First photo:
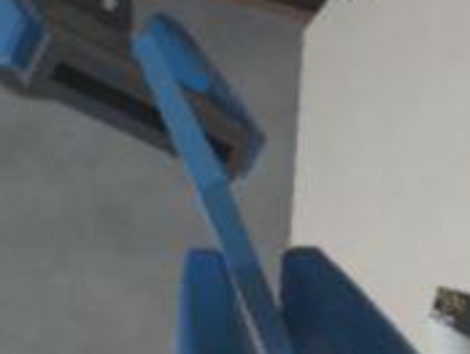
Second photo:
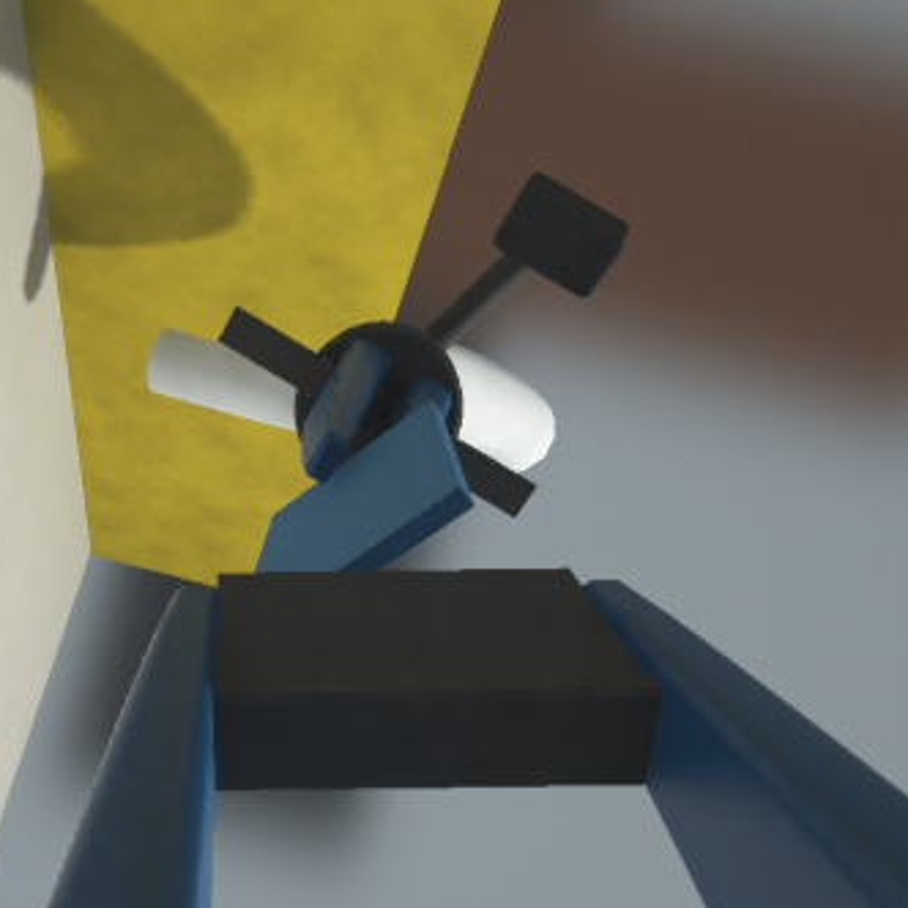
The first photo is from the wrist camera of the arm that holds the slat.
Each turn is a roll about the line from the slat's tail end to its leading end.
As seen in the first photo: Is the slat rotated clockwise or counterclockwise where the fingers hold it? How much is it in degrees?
counterclockwise, 23°
